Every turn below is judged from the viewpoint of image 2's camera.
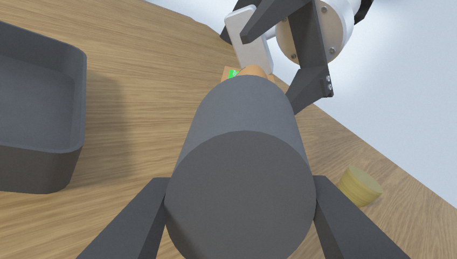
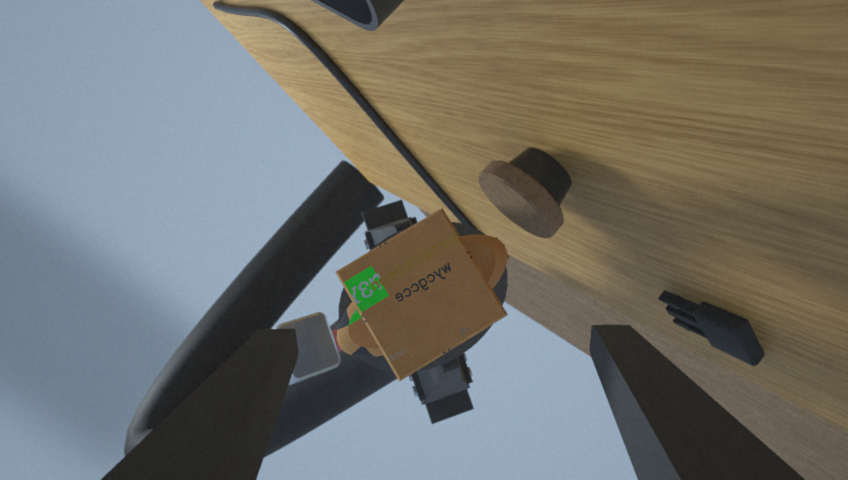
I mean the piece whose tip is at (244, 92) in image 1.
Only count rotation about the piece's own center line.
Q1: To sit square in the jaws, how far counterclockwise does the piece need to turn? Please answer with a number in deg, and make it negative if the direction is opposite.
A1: -12

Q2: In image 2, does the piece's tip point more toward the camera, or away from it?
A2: Toward
